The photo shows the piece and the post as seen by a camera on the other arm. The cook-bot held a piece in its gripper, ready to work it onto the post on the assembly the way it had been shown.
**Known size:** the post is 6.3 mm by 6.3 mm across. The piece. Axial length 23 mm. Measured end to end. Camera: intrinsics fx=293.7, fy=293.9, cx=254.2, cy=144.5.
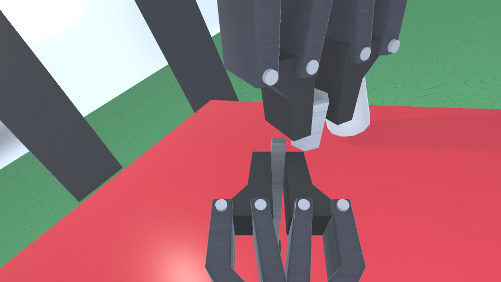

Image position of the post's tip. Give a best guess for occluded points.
(278, 140)
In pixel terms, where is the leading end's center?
(304, 141)
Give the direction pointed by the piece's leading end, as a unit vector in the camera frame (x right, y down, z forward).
[-0.03, 0.76, 0.65]
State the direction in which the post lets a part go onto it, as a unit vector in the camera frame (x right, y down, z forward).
[-0.01, 0.85, 0.52]
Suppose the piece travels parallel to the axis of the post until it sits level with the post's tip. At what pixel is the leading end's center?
(304, 144)
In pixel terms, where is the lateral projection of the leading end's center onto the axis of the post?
(278, 137)
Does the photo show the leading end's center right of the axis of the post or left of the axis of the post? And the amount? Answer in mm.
11 mm right
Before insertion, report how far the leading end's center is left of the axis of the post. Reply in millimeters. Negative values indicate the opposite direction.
-11
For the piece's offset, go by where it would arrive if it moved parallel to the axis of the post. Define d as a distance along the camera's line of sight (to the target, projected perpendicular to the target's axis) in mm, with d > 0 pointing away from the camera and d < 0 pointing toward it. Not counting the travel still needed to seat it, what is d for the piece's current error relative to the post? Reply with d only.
-2
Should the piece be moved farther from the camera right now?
Yes
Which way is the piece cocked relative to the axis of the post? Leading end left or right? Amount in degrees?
3° left
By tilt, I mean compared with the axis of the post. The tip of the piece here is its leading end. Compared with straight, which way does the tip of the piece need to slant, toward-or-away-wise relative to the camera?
Toward the camera
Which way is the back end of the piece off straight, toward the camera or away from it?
Toward the camera, by 9°.
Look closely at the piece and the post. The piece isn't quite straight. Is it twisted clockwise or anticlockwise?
anticlockwise
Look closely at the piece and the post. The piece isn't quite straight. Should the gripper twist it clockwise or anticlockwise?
clockwise
